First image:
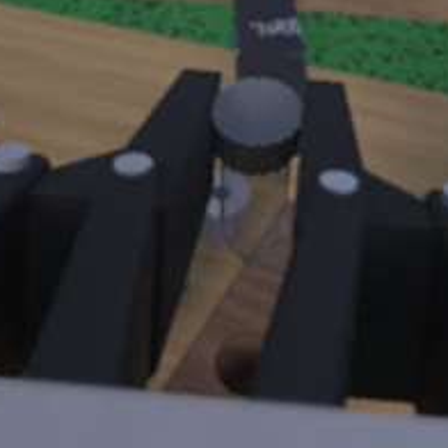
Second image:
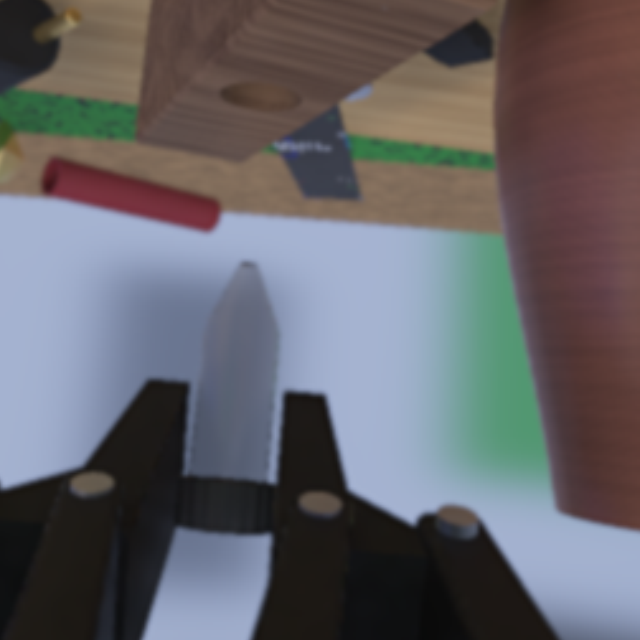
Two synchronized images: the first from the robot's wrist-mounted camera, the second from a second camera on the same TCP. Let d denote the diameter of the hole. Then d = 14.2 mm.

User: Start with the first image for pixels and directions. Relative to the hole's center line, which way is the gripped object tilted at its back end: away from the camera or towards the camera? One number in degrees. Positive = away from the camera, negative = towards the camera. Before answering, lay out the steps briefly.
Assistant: If it were straight, the gripped object would be seen about 37° from end-on
It's seen about 33° from end-on
Its back end leans 37 - 33 = 4° towards the camera, so its tip points away from the camera
Final answer: -4

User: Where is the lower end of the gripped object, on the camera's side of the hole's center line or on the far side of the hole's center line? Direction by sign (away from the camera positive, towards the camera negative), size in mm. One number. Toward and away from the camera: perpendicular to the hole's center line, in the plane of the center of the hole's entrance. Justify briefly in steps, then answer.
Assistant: The first image: tip at [251, 260], hole at [247, 361]
The second image: tip at [248, 263], hole at [260, 97]
Let g be the gap along the axis, d the offset away from the first image's camera, and s the offset to the right in the first image
s ≈ -0.1 mm
In the first image it looks 17.4 mm out along the axis: 0.51 g + 0.86 d = 17.4
In the second image it looks 27.8 mm out along the axis: 0.94 g + 0.33 d + 0.05 s = 27.8
Solving: g = 28.4 mm, d = 3.4 mm
Final answer: 3.4

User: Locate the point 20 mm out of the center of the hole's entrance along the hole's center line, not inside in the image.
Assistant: [250, 302]

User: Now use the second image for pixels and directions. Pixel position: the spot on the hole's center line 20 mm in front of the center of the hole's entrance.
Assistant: [250, 211]

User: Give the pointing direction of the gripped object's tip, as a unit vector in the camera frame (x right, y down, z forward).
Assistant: [0.08, -0.96, 0.26]

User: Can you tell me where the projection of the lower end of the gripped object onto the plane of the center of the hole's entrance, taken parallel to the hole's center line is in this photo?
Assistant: [263, 104]

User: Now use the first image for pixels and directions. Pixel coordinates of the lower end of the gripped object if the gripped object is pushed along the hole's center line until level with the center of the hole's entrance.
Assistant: [248, 346]

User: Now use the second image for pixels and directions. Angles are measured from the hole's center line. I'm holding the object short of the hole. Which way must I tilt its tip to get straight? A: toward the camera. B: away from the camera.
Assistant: A

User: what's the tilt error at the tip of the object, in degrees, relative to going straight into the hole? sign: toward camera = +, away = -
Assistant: -4°
